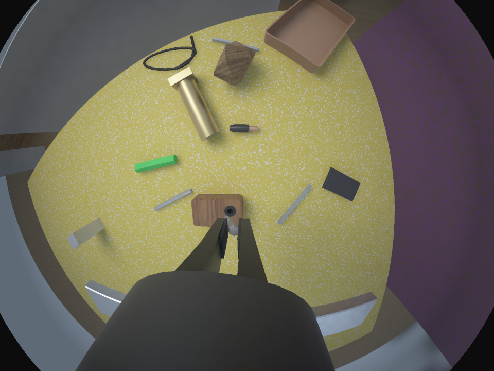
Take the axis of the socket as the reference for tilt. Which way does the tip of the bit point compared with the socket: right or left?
Left
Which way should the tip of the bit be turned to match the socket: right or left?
Right
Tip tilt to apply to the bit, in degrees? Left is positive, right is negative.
-5°
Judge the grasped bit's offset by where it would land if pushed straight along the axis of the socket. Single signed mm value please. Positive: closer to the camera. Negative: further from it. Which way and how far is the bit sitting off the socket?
4.2
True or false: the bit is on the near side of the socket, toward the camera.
True
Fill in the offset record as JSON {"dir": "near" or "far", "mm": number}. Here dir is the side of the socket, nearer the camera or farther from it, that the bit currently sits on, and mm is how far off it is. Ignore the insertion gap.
{"dir": "near", "mm": 4.2}
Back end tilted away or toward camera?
toward
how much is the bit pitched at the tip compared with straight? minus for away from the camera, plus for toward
-19°
